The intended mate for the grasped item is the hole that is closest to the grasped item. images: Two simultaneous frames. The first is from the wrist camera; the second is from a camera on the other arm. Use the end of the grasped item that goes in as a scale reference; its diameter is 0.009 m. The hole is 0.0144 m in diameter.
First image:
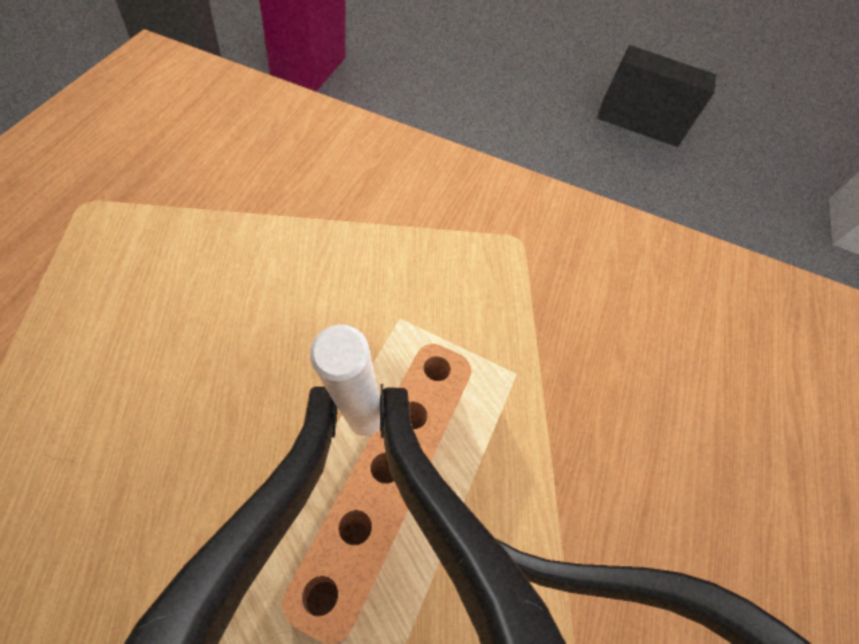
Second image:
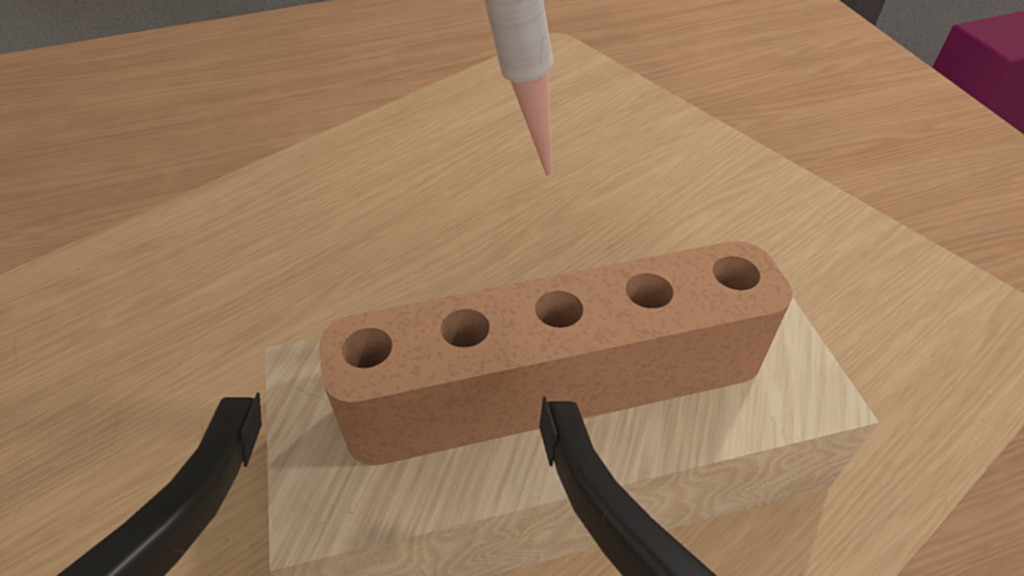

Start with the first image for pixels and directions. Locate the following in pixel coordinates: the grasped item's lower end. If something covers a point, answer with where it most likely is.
(371, 432)
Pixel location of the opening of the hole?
(386, 467)
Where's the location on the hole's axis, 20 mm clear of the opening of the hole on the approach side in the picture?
(388, 455)
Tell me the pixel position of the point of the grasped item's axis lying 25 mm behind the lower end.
(366, 421)
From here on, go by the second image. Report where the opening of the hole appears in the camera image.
(559, 308)
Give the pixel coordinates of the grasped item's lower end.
(548, 172)
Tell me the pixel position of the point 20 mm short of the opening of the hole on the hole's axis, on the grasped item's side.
(562, 262)
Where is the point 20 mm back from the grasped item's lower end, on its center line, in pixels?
(535, 108)
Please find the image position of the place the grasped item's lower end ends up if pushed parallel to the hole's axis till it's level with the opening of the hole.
(543, 290)
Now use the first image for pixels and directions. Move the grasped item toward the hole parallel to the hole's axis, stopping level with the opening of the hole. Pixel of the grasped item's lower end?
(368, 464)
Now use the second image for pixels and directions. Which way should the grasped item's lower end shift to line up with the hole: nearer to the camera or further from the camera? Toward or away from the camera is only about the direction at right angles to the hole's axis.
Nearer
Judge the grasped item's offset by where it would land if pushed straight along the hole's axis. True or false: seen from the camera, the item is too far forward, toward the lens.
False
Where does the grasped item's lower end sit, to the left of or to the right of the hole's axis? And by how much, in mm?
Left, 4.8 mm
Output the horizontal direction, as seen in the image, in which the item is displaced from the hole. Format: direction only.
left
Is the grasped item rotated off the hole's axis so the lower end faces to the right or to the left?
Right
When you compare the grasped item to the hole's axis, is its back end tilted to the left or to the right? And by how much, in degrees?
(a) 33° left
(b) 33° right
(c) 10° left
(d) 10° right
c
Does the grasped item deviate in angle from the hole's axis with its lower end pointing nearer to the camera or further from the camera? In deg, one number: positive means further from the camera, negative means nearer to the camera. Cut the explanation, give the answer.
4
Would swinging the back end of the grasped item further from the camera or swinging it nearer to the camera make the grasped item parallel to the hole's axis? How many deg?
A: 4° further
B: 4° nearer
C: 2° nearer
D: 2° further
A
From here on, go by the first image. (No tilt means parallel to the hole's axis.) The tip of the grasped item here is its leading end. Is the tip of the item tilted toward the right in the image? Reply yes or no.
yes
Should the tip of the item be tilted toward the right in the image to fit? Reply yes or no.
no
